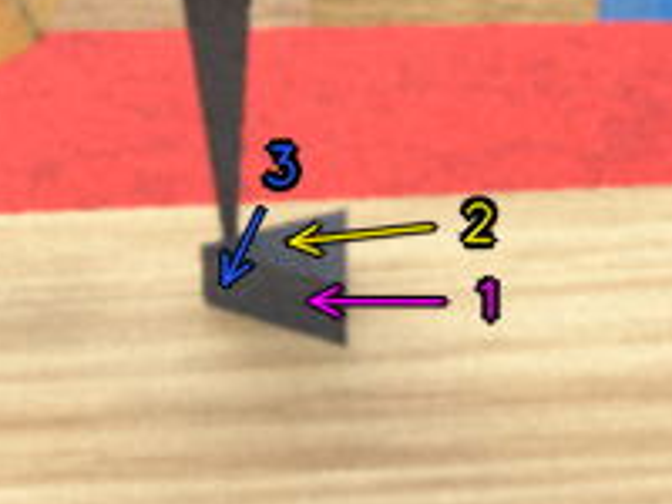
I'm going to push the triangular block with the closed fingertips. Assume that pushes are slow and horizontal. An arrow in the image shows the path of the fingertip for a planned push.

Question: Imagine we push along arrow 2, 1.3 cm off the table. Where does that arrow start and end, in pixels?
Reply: From (432, 227) to (291, 242)

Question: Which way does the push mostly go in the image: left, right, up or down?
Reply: left

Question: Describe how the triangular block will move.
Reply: It slides, and turns counterclockwise by about 35° (seen from above).
